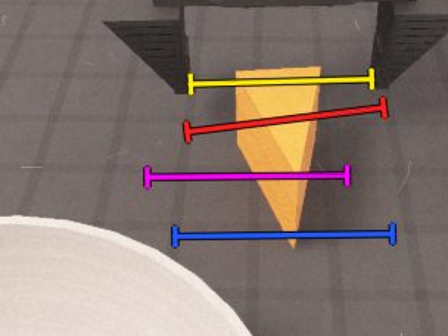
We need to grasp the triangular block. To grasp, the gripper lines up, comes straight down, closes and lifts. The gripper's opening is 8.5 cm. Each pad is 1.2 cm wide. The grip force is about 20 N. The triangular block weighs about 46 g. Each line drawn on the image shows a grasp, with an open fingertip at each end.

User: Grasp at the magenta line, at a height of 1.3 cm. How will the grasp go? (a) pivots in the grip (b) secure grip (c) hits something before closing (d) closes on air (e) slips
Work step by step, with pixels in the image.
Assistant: Open fingertips: [147, 177] and [347, 175]
Way in: clear.
The fingers overlap it by 3.0 cm from their tips.
Width at the pads: 2.0 cm
Once gripped, the pads press on it about 15° from head-on.
Weight: about 46 g
Center of mass: [282, 139], 1.4 cm horizontally from the middle of where it's gripped
The pads can hold that.
Answer: b
